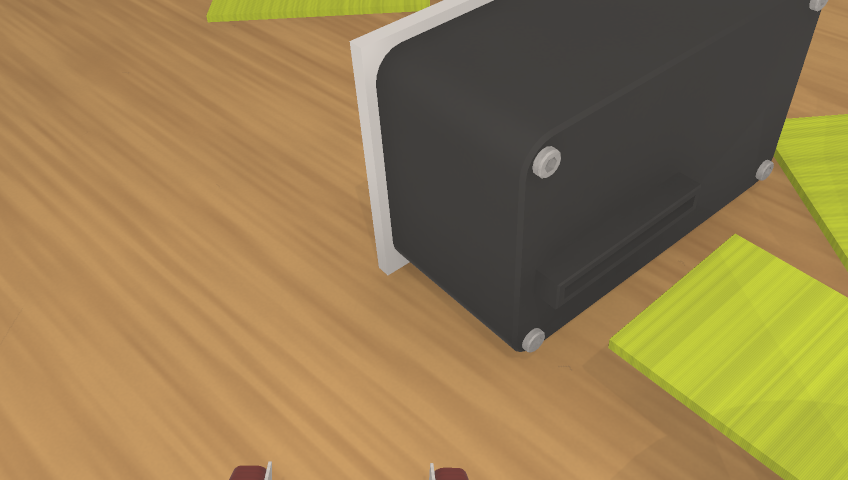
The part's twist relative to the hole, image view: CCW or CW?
CCW
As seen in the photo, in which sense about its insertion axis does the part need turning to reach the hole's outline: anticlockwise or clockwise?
clockwise
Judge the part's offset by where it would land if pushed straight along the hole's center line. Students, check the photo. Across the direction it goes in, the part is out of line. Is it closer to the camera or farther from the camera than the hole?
Farther
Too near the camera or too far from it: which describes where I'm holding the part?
Too far from it.
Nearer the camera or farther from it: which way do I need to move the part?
Nearer the camera.
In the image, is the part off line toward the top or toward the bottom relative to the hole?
Toward the bottom
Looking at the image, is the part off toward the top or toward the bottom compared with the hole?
It's off toward the bottom of the image.
